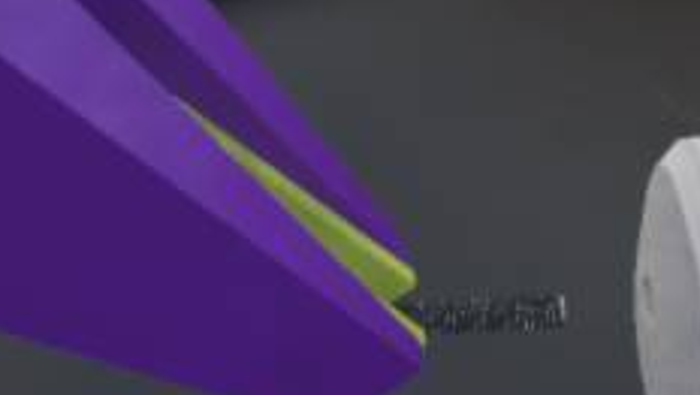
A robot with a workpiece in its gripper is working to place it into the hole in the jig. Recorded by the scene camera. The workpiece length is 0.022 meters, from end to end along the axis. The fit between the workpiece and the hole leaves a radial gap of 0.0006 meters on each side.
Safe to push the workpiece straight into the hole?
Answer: Yes. It's lined up and straight, so push it straight in.
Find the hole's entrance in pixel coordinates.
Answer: (648, 303)
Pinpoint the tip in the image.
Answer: (562, 310)
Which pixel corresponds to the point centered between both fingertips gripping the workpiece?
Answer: (377, 339)
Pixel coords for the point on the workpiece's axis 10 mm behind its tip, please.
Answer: (444, 317)
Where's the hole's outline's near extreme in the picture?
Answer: (653, 302)
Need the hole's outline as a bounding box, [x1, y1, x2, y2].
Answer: [642, 278, 653, 328]
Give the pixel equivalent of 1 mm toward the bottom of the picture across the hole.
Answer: 11.8
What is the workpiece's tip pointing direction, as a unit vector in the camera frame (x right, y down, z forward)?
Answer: [1.00, -0.06, 0.06]
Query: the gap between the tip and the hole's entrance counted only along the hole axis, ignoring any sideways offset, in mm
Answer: 7.4 mm
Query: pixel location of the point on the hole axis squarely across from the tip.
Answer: (561, 308)
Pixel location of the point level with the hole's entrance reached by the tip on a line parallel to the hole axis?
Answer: (648, 305)
